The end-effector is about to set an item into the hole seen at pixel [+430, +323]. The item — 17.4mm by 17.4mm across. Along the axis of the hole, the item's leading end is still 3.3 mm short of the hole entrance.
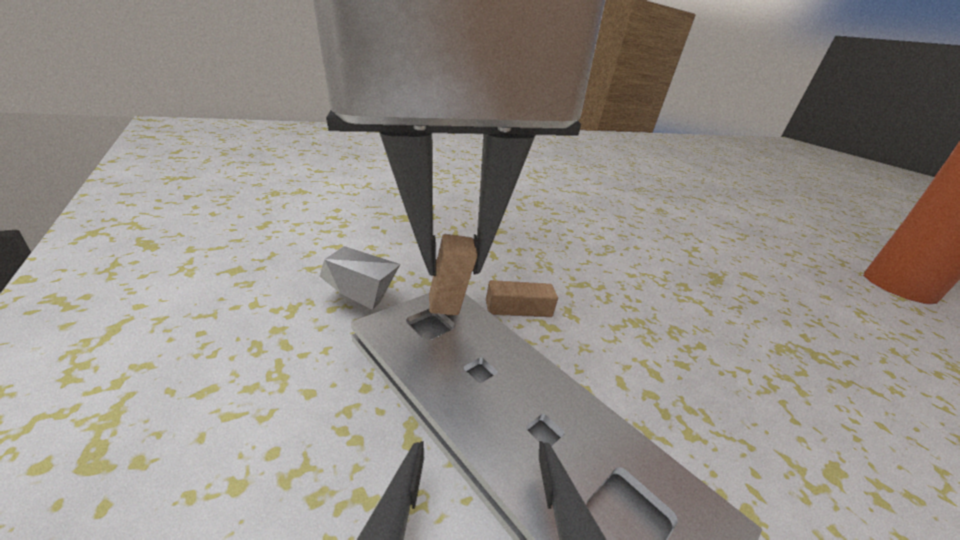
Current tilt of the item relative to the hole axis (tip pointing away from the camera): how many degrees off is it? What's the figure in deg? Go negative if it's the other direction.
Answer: +5.7

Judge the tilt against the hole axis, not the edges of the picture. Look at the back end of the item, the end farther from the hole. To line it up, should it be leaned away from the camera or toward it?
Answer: Away

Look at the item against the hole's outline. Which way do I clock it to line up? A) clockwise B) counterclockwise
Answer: B

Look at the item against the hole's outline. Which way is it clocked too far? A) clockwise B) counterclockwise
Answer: A

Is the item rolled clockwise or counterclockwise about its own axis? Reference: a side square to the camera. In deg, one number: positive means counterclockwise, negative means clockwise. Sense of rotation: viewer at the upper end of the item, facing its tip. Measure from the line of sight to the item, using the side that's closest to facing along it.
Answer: +13.9

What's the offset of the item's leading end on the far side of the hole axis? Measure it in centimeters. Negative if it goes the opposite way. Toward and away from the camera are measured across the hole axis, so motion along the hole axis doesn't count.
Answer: +1.37

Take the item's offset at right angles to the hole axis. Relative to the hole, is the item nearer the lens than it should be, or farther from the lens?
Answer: Farther
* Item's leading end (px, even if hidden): (443, 304)
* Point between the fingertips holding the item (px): (454, 271)
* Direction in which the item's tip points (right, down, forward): [-0.25, 0.77, 0.59]
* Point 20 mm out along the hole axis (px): (433, 294)
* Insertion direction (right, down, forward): [-0.14, 0.84, 0.52]
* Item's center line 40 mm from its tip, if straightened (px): (450, 245)
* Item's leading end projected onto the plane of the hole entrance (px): (443, 308)
